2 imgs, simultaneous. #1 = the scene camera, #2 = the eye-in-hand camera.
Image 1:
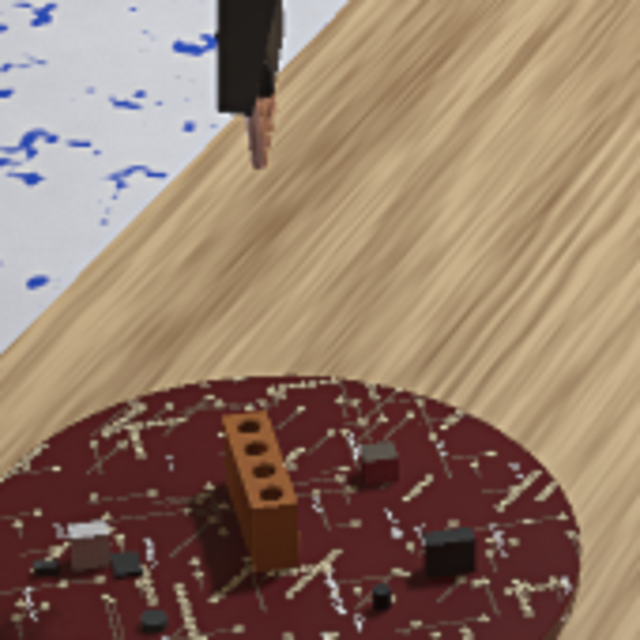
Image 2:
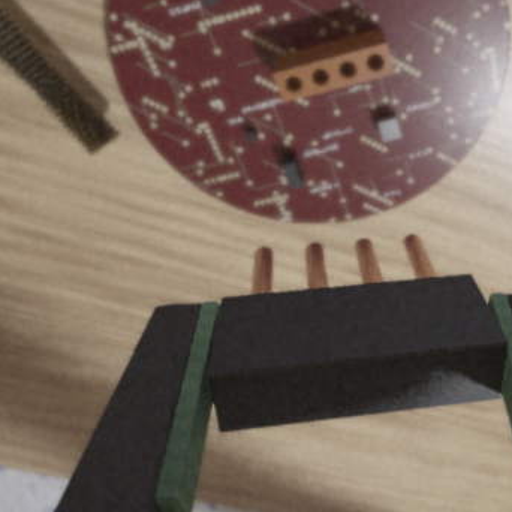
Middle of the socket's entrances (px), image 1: (259, 458)
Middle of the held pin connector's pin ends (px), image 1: (264, 138)
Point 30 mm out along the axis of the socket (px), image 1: (253, 330)
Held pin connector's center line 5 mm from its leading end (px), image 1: (261, 113)
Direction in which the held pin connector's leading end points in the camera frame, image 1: [0.07, 0.80, 0.59]
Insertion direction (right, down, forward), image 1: [-0.02, 0.75, 0.67]
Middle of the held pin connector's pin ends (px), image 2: (339, 248)
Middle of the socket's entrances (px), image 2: (333, 73)
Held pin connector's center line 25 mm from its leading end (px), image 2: (360, 371)
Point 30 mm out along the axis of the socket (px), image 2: (333, 119)
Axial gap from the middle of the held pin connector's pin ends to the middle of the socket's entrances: 71 mm
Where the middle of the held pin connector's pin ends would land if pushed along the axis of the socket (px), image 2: (337, 86)
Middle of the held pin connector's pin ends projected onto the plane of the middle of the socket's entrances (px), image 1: (277, 456)
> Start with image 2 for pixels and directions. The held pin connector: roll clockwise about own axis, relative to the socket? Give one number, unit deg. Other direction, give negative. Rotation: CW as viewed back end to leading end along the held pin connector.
14
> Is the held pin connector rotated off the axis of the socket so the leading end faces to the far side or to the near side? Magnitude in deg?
Far side, 5°
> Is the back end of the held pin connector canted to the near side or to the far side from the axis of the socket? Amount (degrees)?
Near side, 5°
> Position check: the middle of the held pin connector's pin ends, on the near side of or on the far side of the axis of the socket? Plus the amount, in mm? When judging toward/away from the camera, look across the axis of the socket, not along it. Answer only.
Far side, 4 mm
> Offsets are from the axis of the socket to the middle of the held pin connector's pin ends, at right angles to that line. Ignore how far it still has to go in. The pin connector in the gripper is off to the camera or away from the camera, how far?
Away from the camera, 4 mm.
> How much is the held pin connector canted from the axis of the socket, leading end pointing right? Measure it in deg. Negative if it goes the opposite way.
-5
